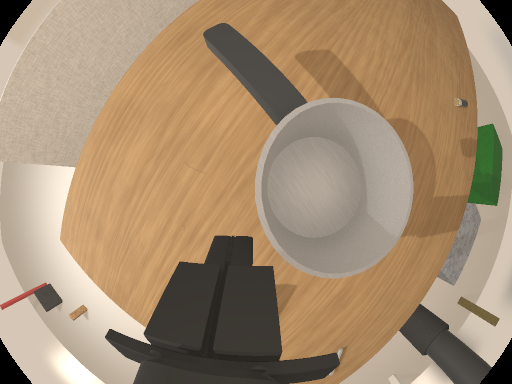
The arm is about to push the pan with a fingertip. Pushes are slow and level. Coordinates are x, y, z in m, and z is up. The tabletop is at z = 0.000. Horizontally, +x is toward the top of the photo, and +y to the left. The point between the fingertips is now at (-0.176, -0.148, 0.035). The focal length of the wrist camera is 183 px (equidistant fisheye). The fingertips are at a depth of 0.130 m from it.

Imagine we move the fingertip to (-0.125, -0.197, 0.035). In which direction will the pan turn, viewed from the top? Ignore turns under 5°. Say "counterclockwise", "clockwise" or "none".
clockwise

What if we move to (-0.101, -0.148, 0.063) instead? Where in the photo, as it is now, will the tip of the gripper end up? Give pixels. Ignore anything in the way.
(227, 135)

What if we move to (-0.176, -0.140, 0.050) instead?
(219, 255)
